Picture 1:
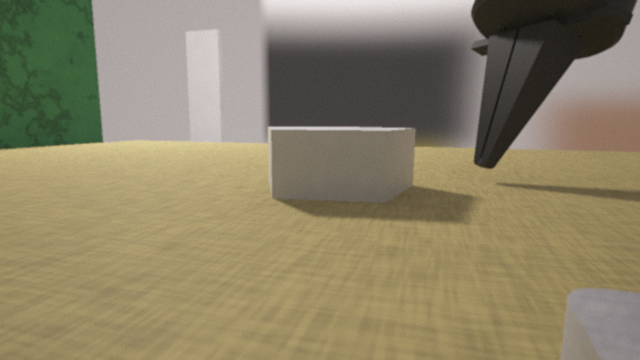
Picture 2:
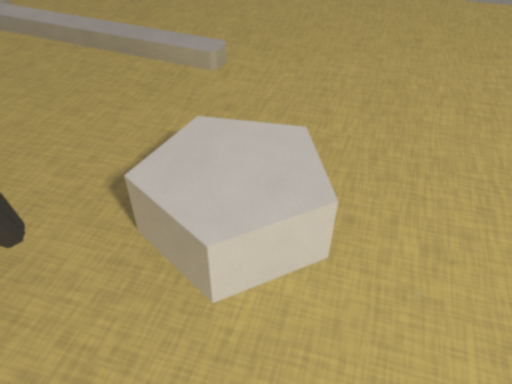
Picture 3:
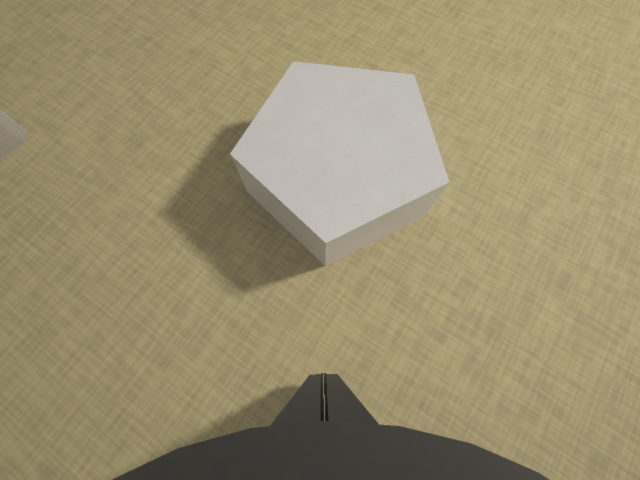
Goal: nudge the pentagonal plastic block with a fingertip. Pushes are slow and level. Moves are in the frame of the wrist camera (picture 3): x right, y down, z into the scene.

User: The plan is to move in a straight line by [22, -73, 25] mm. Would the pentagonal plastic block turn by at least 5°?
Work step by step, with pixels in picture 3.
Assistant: The push goes from [323, 381] to [372, 191].
In picture 3, it goes mostly up.
The center of mass is at [340, 160]. Projected to the push's height, it's at [339, 168].
The push's line passes right of the center of mass.
Pushing up, right of the center of mass, turns it counterclockwise.
Answer: Yes.

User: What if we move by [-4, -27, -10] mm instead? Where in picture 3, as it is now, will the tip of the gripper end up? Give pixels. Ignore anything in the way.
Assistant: [312, 314]

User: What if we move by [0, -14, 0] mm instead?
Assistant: [323, 342]
